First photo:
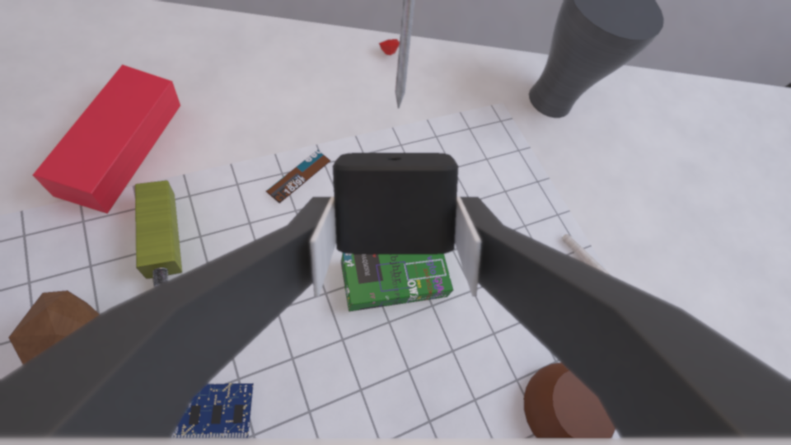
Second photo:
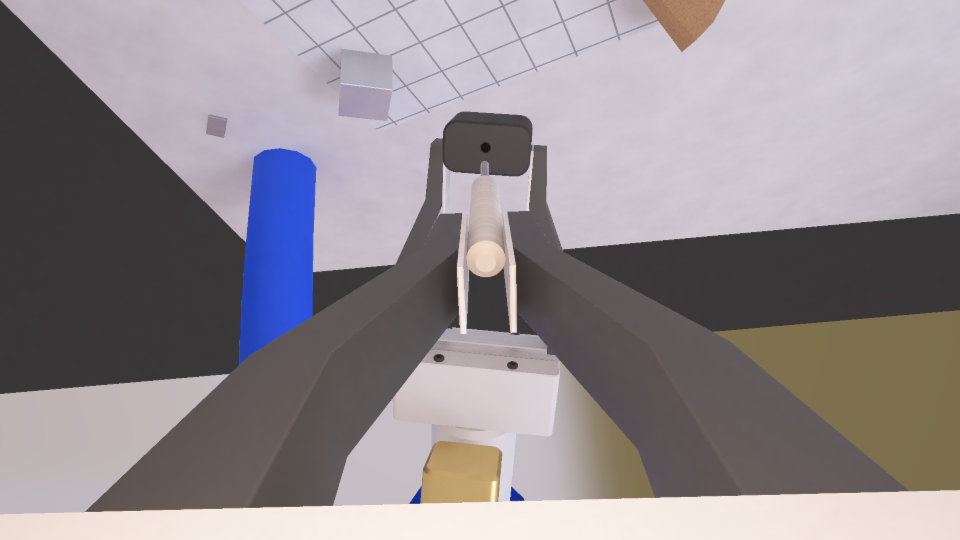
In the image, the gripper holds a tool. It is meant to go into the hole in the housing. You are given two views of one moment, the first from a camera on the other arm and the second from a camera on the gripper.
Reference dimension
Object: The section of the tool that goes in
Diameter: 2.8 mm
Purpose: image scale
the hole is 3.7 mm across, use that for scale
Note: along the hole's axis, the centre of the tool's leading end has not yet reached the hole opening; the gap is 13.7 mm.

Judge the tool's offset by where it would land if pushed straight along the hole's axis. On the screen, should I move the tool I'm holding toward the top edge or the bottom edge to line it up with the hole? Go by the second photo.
top
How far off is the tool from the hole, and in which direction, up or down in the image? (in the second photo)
2 mm down
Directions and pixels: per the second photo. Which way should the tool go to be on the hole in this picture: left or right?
left
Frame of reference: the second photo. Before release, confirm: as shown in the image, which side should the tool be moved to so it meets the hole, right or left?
Left
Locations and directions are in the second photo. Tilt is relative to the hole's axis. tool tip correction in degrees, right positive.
6
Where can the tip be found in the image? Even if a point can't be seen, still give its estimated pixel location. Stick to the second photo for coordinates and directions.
(484, 162)
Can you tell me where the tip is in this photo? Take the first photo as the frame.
(398, 108)
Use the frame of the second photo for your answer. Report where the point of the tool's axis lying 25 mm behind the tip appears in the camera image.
(484, 179)
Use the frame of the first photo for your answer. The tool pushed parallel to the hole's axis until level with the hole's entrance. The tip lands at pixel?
(398, 160)
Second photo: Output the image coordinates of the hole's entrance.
(485, 147)
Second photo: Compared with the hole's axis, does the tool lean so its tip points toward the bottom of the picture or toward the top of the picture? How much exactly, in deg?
0°
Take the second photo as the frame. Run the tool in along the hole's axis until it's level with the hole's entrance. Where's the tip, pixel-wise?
(488, 154)
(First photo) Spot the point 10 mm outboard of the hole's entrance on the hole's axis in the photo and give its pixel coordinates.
(394, 121)
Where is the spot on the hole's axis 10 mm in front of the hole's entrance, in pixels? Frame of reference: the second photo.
(482, 153)
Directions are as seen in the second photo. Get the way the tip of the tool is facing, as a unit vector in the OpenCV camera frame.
[0.00, -0.41, 0.91]
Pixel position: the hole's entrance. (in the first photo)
(394, 158)
